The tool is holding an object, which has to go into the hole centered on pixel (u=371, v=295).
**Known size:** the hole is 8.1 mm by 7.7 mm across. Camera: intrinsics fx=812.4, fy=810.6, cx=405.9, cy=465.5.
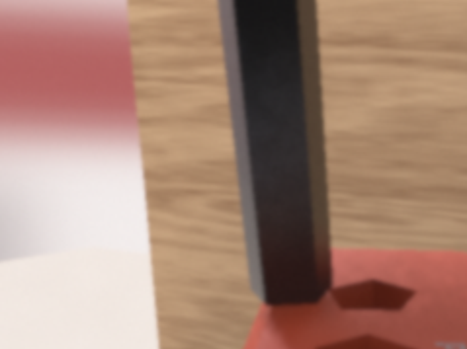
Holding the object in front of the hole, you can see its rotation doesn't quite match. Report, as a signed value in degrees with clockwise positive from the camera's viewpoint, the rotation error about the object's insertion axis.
-6 degrees
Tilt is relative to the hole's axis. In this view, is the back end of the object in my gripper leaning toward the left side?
Yes
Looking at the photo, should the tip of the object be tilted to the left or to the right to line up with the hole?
To the left.
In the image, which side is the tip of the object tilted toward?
Right
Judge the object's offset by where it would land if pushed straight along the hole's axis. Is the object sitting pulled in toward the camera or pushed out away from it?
Pulled in toward the camera, 0.8 mm.
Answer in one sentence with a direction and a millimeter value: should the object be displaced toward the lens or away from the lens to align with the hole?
It should be displaced 0.8 mm away from the lens.
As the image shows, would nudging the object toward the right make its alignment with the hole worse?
No
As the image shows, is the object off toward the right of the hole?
No
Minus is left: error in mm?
-6.8 mm
